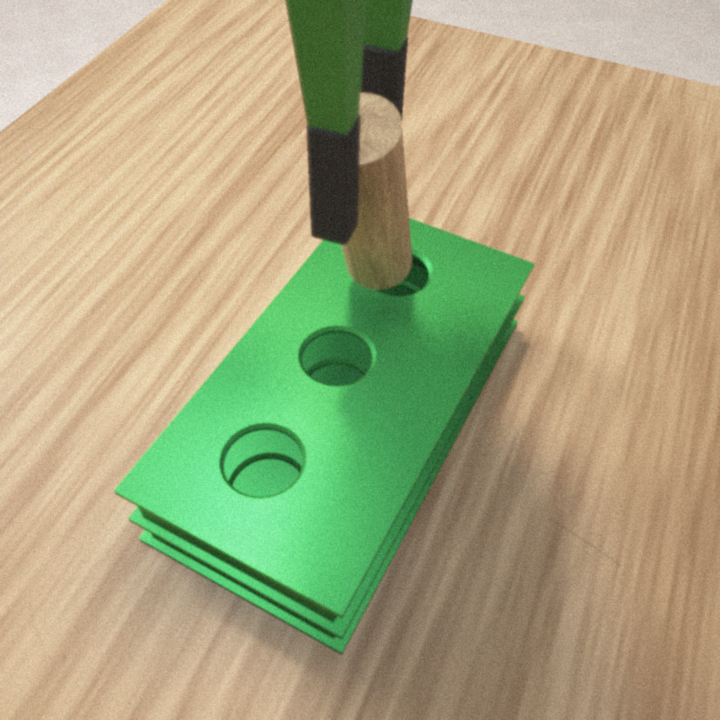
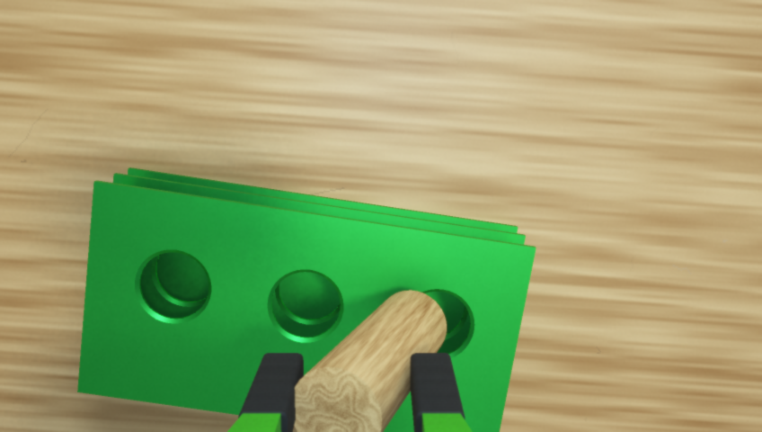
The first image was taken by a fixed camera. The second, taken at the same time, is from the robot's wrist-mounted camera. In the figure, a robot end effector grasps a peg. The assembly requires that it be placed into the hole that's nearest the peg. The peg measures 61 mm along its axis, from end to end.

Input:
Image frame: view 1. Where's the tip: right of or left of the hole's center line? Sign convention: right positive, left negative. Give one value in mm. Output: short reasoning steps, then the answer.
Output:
Tip at (379, 260), hole at (397, 270)
Gap along the axis ≈ 10.4 mm
Pushed straight in, it lands at (377, 283)
Its miss has a component of 18.5 px left
Scale that way ≈ 3.12 px/mm
Offset = 18.5 / 3.12 = 5.9 mm
Answer: -5.9
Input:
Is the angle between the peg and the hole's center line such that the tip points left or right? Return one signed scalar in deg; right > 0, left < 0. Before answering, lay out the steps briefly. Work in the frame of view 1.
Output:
Tip at (379, 260)
50 mm back along its center line: (362, 157)
If it were straight, that would be at (387, 116)
The difference has a component of 21.0 px left
At about 4.03 px/mm, that's 21.0 / 4.03 = 5.2 mm
Its back end leans asin(5.2 / 50) = 6° that way, so its tip points right
Answer: 6
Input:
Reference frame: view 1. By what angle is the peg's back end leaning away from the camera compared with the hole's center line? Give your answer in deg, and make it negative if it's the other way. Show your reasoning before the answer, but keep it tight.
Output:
Tip at (379, 260)
50 mm back along its center line: (362, 157)
If it were straight, that would be at (387, 116)
The difference has a component of 34.3 px towards the camera
At about 2.41 px/mm, that's 34.3 / 2.41 = 14.2 mm
Its back end leans asin(14.2 / 50) = 16° that way, so its tip points away from the camera
Answer: -16
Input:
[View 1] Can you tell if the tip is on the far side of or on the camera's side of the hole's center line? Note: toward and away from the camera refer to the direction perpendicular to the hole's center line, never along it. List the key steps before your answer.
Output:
View 1: tip at (379, 260), hole at (397, 270)
View 2: tip at (412, 324), hole at (436, 325)
Let g be the gap along the axis, d the offset away from view 1's camera, and s the offset to the right in view 1
s ≈ -5.9 mm
In view 1 it looks 2.7 mm out along the axis: 0.71 g + 0.7 d + 0.01 s = 2.7
In view 2 it looks -6.9 mm across the axis (right is positive): 1.0 d + 0.05 s = -6.9
Solving: g = 10.4 mm, d = -6.6 mm
Answer: Camera's side
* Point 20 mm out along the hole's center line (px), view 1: (401, 223)
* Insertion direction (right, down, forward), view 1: [-0.02, 0.62, 0.79]
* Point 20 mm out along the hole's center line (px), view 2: (442, 350)
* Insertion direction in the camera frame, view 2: [0.00, -0.19, 0.98]
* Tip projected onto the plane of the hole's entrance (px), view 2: (410, 312)
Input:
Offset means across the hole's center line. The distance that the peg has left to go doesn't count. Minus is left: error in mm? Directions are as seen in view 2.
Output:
-7.1 mm
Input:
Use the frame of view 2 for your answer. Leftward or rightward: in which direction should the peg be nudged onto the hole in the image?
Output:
Rightward
